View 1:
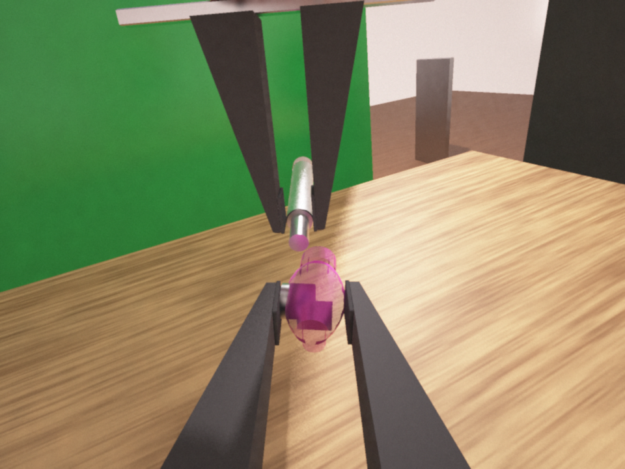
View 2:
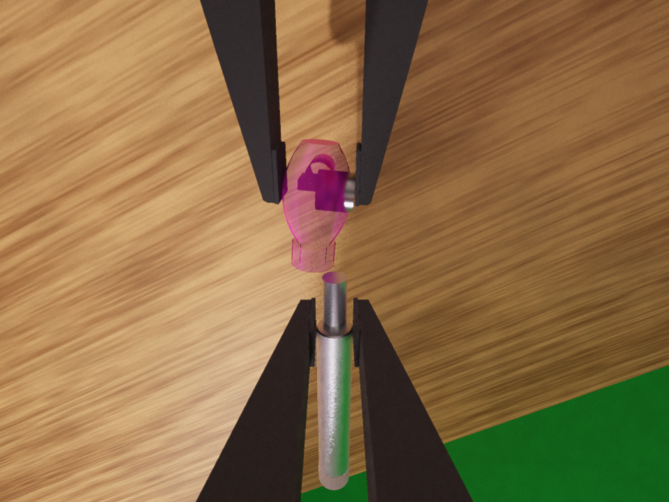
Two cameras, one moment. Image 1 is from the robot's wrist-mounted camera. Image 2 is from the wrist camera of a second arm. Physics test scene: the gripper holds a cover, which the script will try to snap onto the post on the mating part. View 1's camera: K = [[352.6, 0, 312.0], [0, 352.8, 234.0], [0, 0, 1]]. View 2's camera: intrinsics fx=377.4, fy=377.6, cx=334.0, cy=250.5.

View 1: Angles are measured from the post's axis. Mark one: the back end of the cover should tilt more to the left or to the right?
right
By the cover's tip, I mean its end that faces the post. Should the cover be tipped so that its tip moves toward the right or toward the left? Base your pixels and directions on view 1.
Its tip should move toward the left.
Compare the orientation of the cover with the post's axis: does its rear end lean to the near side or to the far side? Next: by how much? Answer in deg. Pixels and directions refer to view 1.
Far side, 1 degree
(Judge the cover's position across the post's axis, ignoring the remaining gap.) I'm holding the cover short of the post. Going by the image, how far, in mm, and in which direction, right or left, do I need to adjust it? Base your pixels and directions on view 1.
10.0 mm, left
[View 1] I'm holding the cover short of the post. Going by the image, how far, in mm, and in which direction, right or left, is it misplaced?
10.0 mm, right
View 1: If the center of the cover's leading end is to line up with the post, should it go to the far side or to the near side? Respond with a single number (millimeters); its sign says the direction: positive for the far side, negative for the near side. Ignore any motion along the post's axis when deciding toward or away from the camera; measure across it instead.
-9.8
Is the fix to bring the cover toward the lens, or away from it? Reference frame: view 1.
Toward the lens, 9.8 mm.
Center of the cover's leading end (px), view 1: (318, 260)
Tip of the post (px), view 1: (298, 242)
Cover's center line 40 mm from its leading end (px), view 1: (313, 316)
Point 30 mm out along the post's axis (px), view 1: (296, 279)
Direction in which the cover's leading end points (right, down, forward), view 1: [0.07, -0.50, 0.86]
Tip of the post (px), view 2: (334, 277)
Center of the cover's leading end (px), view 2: (312, 263)
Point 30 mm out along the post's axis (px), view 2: (335, 202)
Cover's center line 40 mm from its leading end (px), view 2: (318, 166)
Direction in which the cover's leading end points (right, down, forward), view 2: [-0.08, 0.91, 0.40]
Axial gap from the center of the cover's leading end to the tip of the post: 0.8 mm
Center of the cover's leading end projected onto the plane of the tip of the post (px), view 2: (312, 265)
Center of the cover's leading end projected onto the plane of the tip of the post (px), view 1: (318, 259)
